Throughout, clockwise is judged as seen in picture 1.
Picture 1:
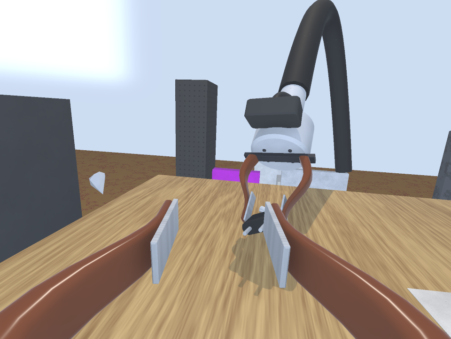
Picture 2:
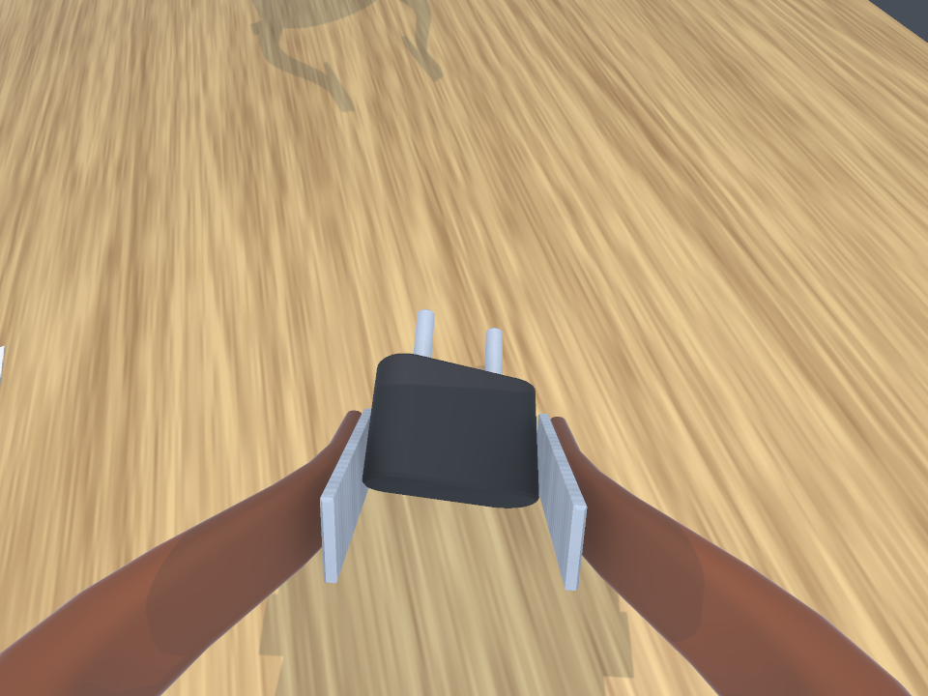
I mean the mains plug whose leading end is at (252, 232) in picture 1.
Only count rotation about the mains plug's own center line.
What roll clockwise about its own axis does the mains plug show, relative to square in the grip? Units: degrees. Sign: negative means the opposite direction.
-22
